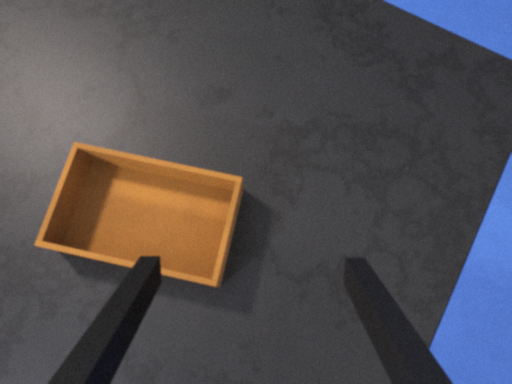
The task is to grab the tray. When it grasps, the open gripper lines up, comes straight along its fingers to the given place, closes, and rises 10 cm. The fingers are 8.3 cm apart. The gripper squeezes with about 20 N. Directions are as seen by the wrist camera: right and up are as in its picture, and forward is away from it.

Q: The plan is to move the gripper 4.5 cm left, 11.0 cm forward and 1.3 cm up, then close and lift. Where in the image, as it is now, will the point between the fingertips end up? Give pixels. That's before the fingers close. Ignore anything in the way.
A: [195, 220]

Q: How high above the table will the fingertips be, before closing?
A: 1.2 cm

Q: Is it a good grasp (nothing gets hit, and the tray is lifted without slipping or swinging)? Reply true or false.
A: true

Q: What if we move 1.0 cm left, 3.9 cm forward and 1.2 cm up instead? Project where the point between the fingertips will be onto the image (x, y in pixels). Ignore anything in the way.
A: [236, 232]

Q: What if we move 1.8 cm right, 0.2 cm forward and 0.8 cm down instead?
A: [291, 285]

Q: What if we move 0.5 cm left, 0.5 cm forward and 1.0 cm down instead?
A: [241, 289]

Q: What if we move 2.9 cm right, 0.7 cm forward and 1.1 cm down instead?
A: [314, 288]

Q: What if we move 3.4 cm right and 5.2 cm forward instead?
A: [309, 250]

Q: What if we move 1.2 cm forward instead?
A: [253, 263]

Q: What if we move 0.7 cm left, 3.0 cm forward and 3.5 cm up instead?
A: [241, 192]
